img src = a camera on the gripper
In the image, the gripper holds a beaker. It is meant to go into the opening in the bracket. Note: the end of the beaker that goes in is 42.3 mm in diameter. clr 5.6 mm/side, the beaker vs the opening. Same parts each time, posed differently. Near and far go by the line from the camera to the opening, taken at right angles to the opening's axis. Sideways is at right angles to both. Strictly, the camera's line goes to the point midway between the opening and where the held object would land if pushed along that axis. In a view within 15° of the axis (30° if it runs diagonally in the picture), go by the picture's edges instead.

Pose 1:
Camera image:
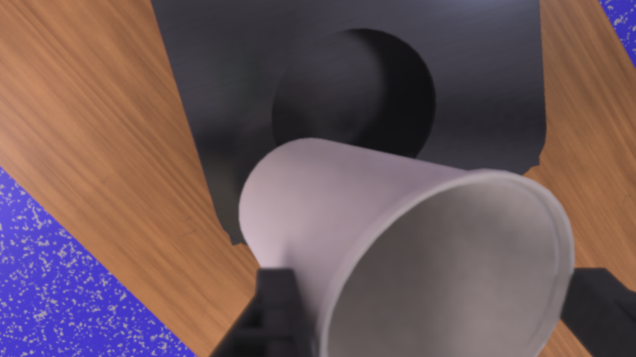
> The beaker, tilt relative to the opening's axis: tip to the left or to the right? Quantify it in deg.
left, 17 deg

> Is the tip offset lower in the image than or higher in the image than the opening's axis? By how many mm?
lower, 26 mm

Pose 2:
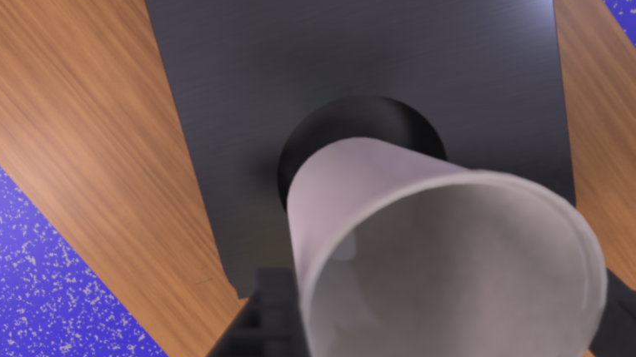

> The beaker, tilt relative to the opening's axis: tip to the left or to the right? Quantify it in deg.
left, 6 deg

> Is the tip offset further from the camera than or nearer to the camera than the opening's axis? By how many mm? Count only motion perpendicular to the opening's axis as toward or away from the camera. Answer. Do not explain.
further, 5 mm

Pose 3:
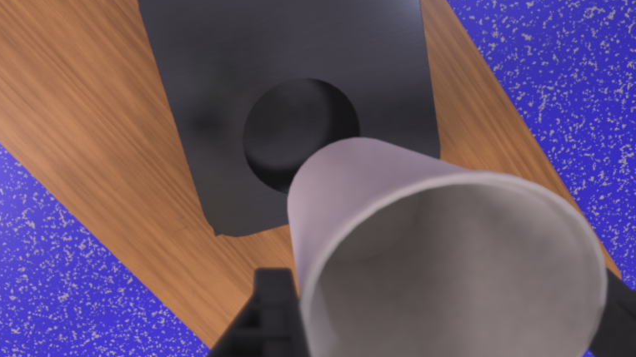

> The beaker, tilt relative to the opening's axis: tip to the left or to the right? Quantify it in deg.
right, 2 deg

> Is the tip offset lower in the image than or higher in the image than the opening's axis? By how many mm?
lower, 7 mm

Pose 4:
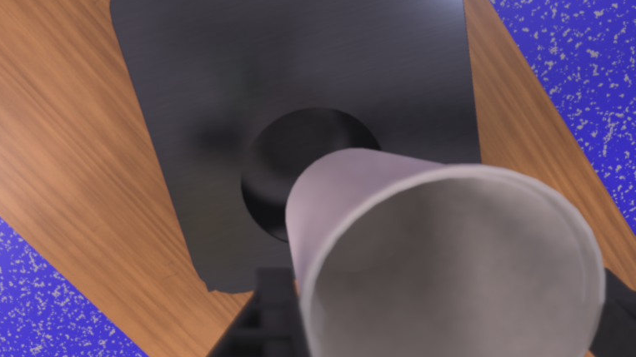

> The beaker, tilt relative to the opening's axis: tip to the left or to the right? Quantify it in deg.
0 deg

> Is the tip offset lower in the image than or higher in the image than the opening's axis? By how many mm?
lower, 4 mm

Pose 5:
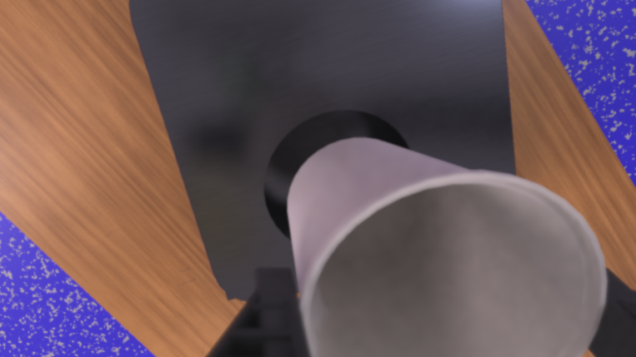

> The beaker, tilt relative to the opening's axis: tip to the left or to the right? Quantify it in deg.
0 deg

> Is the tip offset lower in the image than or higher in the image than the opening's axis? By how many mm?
0 mm

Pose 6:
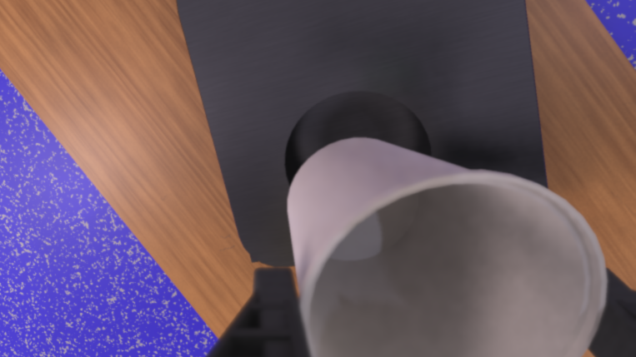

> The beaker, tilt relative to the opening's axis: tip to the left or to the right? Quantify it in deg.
left, 16 deg

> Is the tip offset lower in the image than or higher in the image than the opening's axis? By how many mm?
lower, 5 mm

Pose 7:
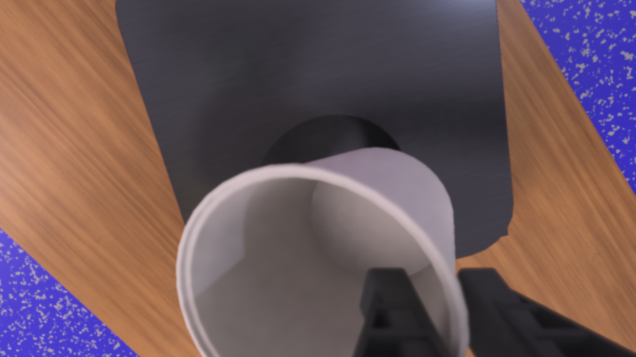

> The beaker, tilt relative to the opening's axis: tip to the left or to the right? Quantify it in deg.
right, 32 deg

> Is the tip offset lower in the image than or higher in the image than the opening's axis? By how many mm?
lower, 1 mm

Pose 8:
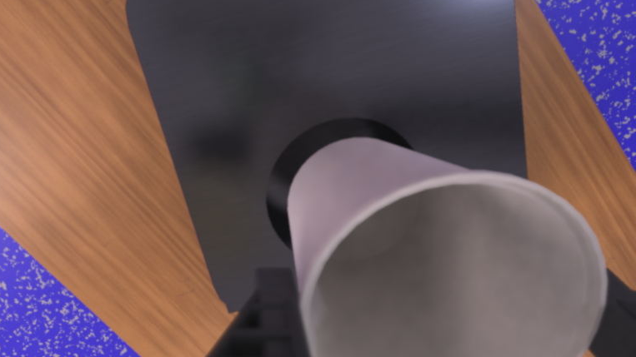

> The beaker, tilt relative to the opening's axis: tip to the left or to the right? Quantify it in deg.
0 deg

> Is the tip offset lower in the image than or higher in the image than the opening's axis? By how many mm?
higher, 1 mm
